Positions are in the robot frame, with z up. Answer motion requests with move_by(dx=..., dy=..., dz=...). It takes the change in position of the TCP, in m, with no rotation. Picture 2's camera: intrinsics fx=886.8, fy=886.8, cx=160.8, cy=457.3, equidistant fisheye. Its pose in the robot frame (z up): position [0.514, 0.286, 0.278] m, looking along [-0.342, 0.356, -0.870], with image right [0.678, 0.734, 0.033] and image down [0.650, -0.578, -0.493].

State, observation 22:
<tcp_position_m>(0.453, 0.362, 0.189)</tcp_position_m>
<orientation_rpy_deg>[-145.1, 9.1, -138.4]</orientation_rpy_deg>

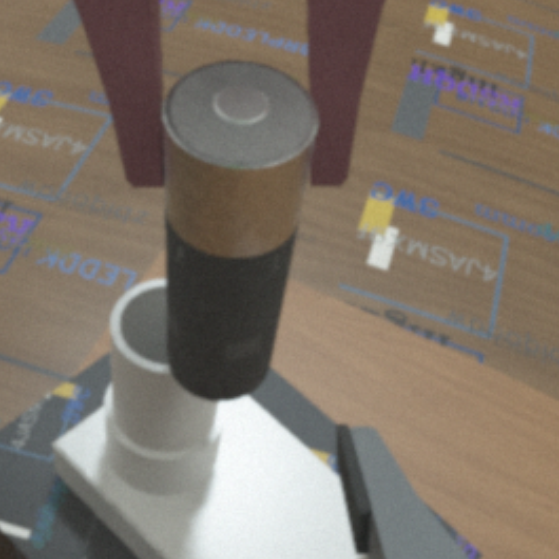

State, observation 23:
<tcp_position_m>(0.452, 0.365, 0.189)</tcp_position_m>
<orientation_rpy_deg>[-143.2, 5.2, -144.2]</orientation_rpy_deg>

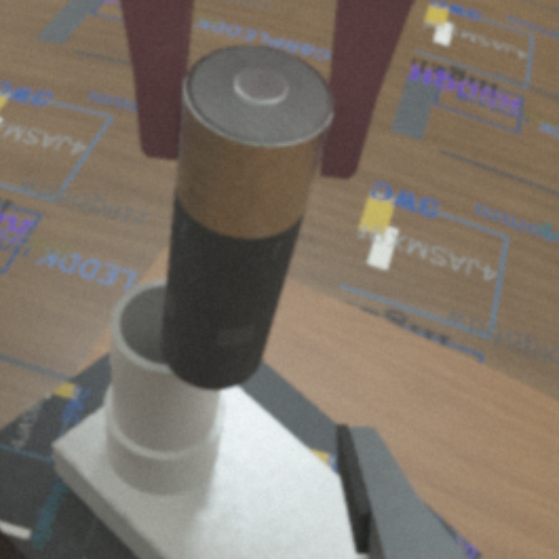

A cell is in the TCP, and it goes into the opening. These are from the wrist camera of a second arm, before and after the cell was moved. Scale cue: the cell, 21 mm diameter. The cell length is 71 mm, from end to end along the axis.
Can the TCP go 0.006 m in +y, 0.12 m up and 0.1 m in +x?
move_by(dx=0.100, dy=0.006, dz=0.120)

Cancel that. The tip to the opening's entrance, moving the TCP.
move_by(dx=-0.011, dy=-0.001, dz=-0.003)
